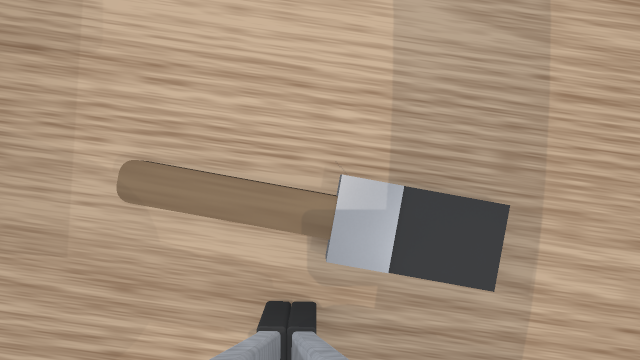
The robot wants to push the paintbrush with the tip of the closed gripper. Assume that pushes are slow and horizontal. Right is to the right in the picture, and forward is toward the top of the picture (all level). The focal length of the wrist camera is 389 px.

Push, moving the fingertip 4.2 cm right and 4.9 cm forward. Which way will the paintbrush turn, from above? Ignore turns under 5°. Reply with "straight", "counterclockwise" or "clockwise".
counterclockwise
